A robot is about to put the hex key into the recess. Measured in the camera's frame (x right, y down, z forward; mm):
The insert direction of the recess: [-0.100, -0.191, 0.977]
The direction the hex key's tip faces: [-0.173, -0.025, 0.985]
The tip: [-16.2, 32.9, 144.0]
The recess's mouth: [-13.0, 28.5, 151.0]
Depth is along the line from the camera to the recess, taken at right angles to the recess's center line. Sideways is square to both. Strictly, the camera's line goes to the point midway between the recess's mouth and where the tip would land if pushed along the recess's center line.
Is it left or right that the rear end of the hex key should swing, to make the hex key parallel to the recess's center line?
Left

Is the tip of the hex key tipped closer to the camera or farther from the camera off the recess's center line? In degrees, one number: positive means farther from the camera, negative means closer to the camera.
9.5

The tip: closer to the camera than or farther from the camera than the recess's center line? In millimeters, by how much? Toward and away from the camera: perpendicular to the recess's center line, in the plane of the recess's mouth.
3 mm farther

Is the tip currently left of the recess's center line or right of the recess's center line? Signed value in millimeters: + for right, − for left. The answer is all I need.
-4
